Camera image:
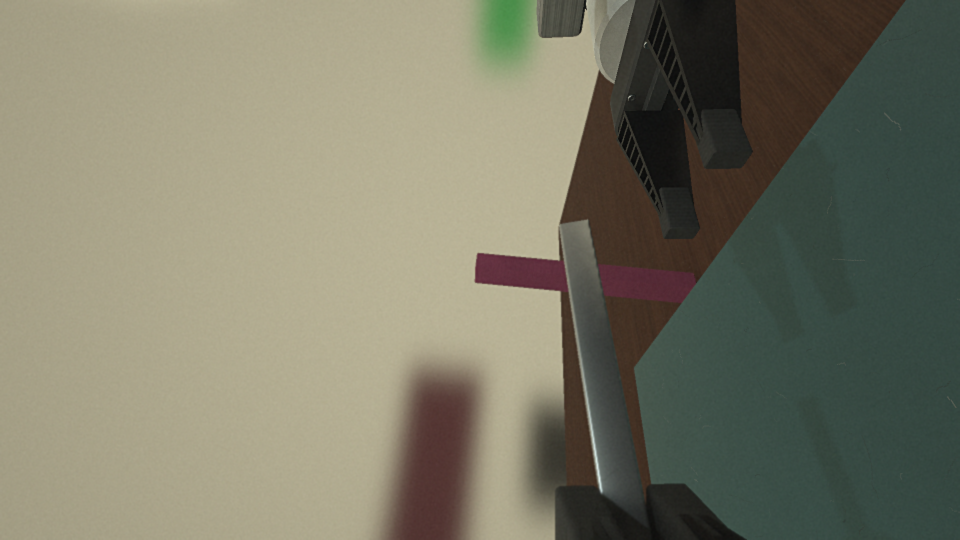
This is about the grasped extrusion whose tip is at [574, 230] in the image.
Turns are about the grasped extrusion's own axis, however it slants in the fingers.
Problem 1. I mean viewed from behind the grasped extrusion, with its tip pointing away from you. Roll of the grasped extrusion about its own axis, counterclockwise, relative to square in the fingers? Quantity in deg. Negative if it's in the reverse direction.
15

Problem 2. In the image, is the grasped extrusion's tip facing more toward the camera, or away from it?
away

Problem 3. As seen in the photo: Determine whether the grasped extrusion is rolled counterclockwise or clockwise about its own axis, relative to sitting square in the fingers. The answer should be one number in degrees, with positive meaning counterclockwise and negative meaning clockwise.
15
